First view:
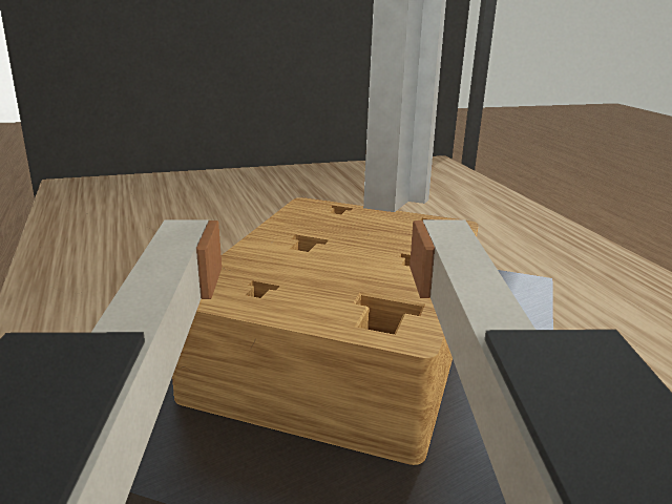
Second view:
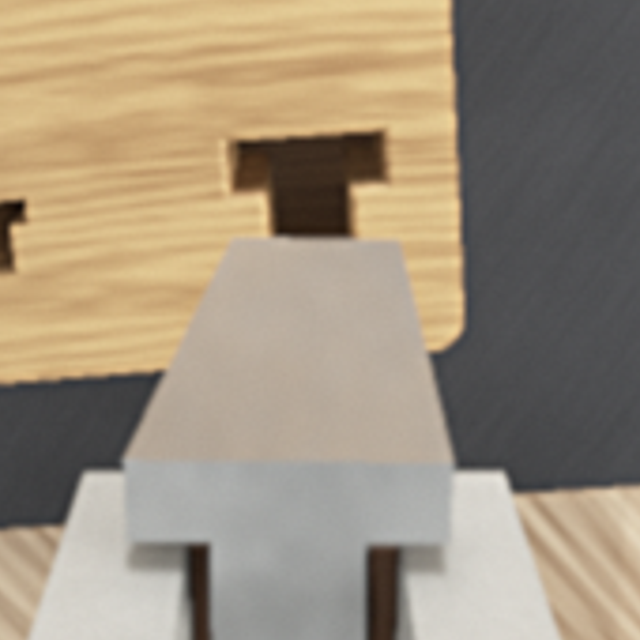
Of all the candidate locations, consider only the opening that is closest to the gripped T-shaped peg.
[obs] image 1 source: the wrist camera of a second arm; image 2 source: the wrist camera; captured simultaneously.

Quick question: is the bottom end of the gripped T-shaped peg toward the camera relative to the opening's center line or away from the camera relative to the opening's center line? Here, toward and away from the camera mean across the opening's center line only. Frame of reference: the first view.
toward

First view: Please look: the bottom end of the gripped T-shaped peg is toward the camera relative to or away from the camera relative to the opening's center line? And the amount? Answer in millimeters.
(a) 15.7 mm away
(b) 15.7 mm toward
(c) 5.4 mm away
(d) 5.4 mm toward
d

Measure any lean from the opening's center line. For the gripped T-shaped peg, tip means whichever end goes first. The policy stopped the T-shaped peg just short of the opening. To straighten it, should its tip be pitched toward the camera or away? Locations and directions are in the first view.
Its tip should be pitched away from the camera.

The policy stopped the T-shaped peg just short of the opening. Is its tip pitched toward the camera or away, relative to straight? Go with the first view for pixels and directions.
Its tip is pitched toward the camera.
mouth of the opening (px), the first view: [383, 313]
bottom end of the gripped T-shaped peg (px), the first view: [389, 202]
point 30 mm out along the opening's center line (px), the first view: [389, 244]
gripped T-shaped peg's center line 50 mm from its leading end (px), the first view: [398, 56]
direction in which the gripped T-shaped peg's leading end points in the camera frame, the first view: [-0.03, 0.95, 0.32]
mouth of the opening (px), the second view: [309, 213]
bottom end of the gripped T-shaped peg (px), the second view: [315, 320]
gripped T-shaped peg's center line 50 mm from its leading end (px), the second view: [307, 407]
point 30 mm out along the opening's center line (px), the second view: [311, 252]
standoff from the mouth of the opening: 48.5 mm
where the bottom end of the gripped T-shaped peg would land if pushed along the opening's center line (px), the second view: [311, 244]
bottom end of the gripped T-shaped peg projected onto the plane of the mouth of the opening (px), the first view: [380, 319]
